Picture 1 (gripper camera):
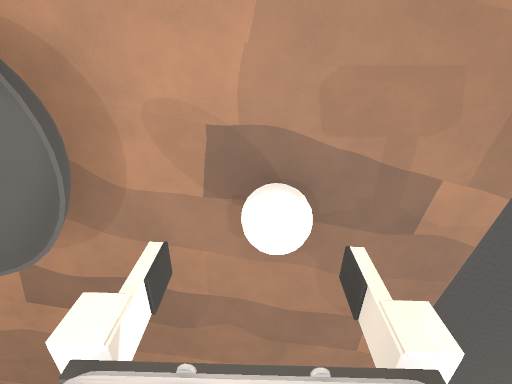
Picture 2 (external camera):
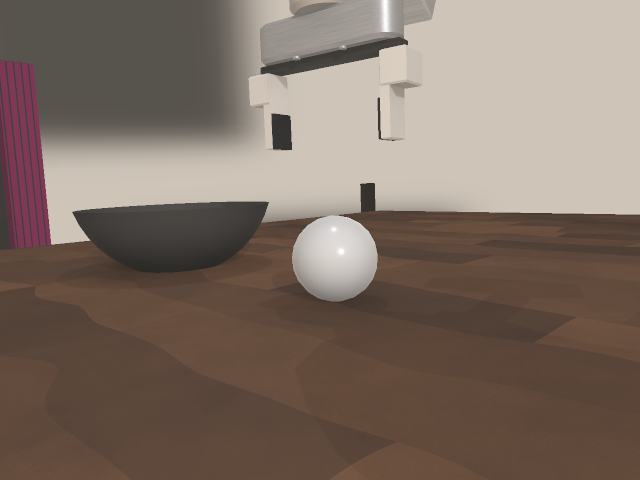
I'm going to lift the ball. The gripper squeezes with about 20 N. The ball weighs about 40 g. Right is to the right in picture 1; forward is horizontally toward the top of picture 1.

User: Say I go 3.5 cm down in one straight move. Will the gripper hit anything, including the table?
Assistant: No
